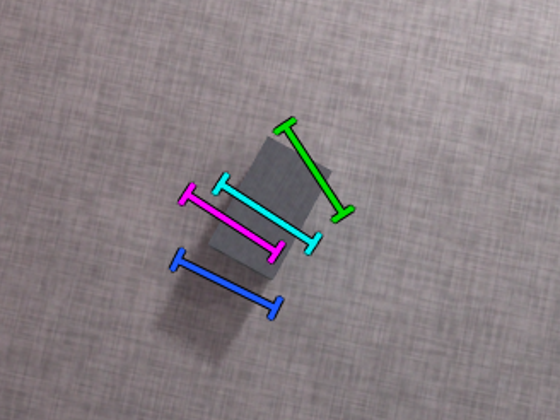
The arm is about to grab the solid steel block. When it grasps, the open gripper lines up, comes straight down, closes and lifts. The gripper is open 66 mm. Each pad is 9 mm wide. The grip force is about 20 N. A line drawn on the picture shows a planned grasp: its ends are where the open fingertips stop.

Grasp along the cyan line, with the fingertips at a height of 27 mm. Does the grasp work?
Yes.
